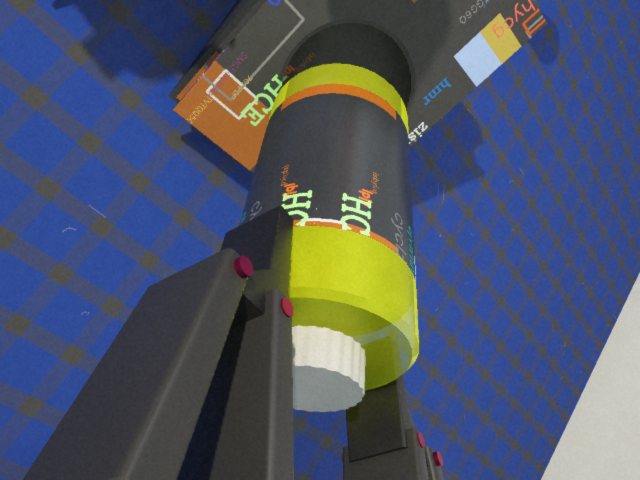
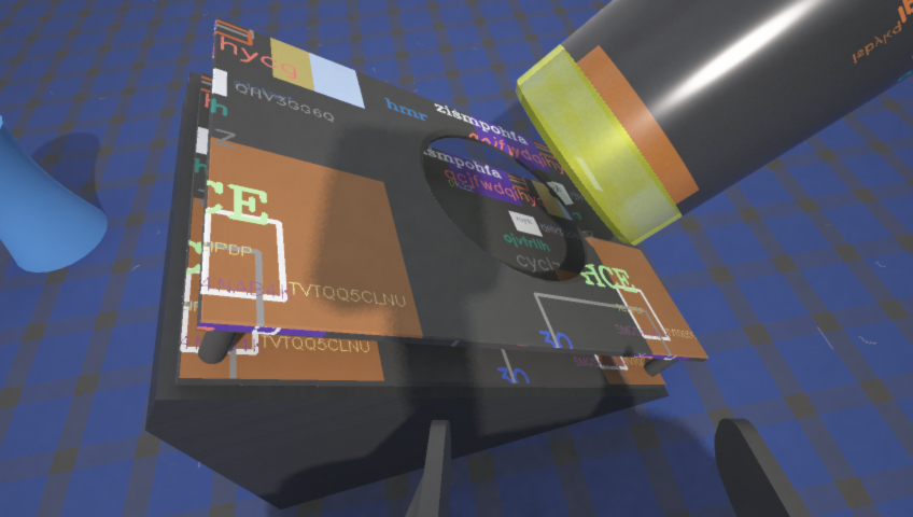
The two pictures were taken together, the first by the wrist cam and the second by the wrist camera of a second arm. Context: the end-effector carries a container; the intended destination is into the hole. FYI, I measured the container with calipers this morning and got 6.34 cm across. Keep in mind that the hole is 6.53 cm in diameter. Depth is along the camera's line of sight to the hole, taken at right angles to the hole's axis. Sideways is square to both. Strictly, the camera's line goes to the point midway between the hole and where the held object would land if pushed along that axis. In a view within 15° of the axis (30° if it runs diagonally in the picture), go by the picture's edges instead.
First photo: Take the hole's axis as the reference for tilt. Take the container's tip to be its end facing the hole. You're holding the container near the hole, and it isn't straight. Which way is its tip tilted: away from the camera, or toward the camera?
toward

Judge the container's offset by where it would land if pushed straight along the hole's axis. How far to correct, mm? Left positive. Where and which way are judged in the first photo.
-11 mm

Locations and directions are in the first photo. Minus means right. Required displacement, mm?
-11 mm

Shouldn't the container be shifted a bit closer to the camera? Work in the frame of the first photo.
Yes

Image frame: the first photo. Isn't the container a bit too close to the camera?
No

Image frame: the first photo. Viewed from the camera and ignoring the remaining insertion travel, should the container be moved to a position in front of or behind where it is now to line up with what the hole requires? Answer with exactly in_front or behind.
in_front

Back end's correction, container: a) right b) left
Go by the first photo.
a

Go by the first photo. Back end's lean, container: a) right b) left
b
